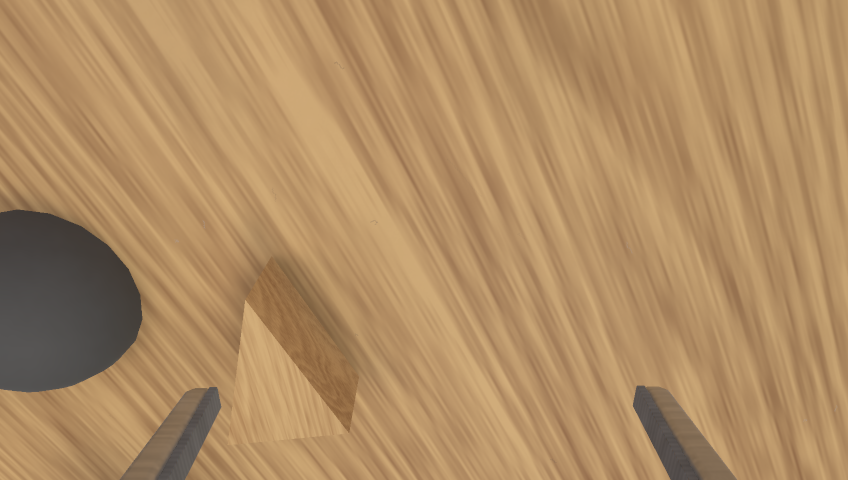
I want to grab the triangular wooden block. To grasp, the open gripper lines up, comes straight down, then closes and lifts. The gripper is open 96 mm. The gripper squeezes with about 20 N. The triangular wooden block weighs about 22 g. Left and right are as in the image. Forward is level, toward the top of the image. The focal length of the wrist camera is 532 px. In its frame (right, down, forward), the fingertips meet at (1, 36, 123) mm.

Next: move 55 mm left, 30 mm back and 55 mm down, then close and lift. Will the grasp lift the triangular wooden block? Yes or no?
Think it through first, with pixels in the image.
Open fingertips: (130, 357) and (405, 356)
Their height above the table: 18 mm
Way in: clear.
The fingers overlap it by 13 mm from their tips.
Width at the pads: 24 mm
Once gripped, the pads press on it about 20° from head-on.
Weight: about 22 g
Center of mass: (285, 368), 7 mm horizontally from the middle of where it's gripped
The pads can hold that.
Answer: Yes

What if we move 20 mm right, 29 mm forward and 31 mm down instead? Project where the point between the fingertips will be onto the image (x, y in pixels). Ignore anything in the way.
(501, 230)

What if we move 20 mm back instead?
(426, 460)

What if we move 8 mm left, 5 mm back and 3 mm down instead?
(394, 405)

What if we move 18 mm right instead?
(502, 395)

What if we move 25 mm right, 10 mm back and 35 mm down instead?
(508, 342)
